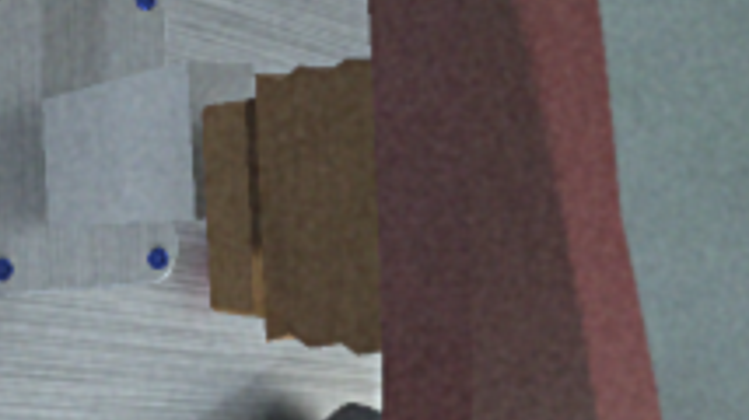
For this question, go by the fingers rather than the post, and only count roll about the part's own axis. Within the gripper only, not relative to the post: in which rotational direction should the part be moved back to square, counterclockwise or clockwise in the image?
Clockwise
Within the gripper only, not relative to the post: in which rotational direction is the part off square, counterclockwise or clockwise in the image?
Counterclockwise
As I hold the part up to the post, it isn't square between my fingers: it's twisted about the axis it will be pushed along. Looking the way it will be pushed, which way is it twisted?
Counterclockwise
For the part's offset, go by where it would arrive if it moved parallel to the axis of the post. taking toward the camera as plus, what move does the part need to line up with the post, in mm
-3.1 mm
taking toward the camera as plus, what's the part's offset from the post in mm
+3.1 mm
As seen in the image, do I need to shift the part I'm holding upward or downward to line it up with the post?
upward
